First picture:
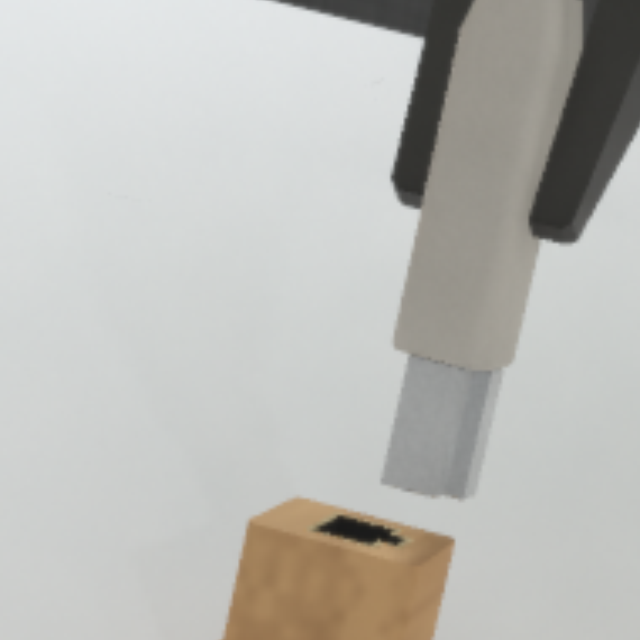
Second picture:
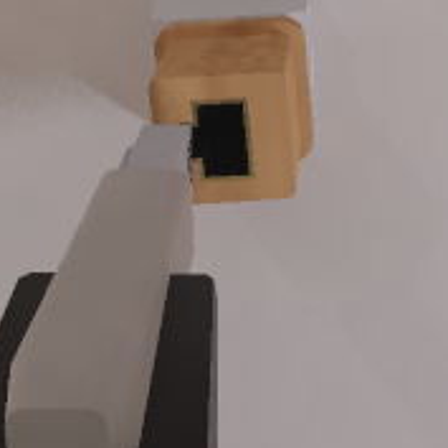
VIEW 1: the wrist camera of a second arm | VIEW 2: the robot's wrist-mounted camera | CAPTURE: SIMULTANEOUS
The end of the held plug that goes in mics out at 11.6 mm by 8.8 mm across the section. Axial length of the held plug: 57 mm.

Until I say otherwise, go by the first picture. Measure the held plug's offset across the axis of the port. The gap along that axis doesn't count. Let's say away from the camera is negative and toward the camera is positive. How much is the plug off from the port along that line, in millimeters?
+2.1 mm
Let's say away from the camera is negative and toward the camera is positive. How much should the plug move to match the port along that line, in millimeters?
-2.1 mm
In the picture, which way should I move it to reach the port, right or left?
left
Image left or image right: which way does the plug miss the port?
Image right
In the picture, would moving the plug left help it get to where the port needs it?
Yes
